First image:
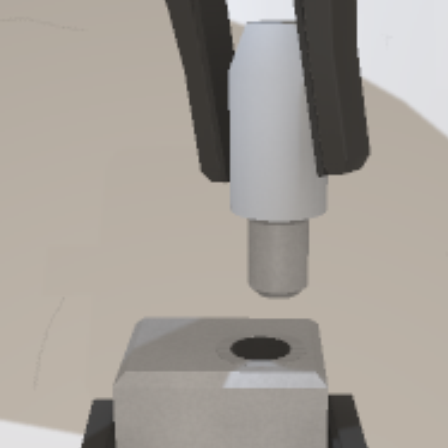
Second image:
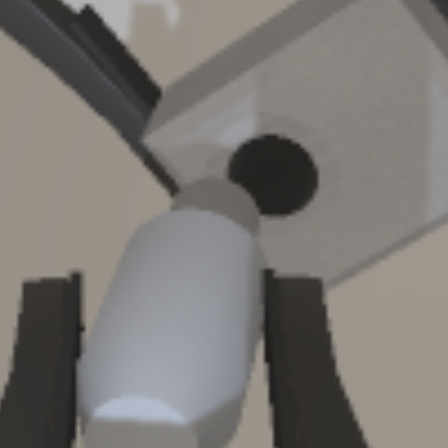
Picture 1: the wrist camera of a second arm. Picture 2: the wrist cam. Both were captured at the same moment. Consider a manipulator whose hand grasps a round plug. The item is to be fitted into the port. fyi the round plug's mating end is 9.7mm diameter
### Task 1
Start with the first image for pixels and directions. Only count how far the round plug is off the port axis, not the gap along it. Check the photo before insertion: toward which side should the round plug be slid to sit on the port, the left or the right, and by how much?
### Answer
The left, 3 mm

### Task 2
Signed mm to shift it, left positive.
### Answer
3 mm

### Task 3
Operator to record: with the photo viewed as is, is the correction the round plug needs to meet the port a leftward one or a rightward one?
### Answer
Leftward

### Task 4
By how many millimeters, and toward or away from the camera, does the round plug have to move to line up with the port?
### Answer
4 mm away from the camera.
